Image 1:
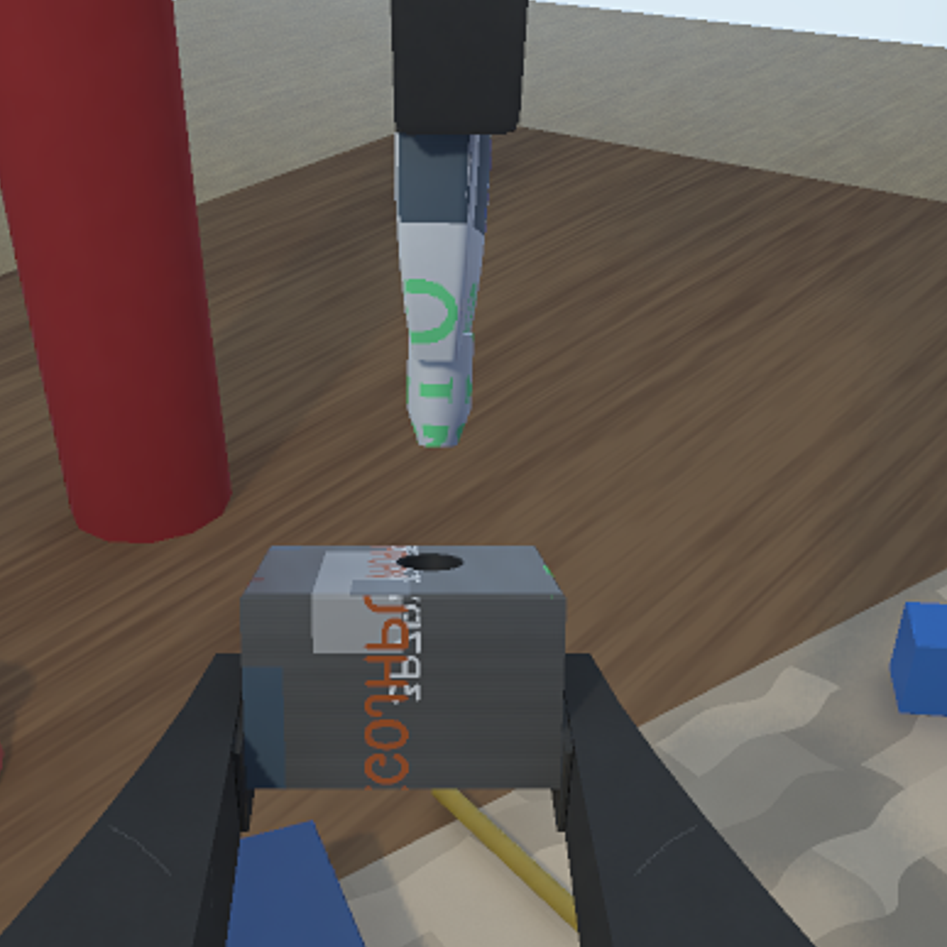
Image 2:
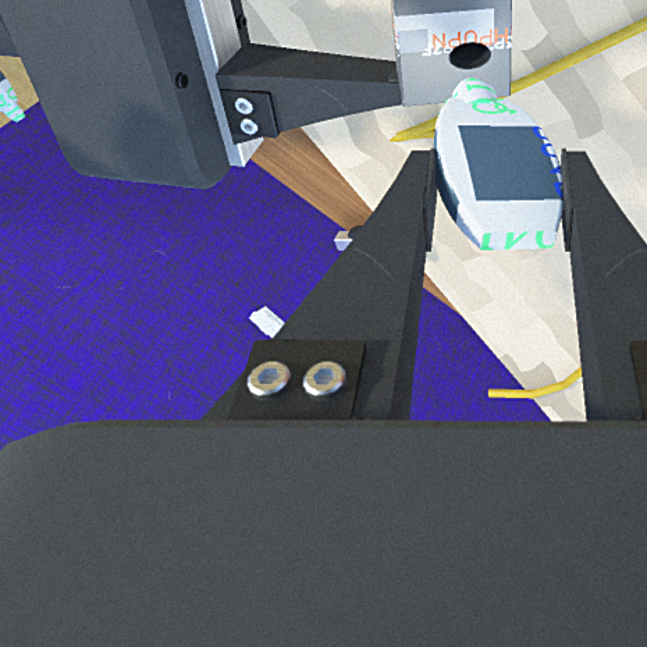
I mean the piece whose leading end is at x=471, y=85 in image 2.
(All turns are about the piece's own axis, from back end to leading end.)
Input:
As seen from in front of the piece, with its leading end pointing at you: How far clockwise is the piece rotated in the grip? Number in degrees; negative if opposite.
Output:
-8

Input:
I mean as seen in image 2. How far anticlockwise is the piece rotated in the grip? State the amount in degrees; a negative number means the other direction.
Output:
-8

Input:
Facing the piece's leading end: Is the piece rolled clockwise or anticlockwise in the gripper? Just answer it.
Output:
anticlockwise

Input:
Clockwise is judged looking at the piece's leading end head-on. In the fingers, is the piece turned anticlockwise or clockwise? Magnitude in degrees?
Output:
8 degrees anticlockwise
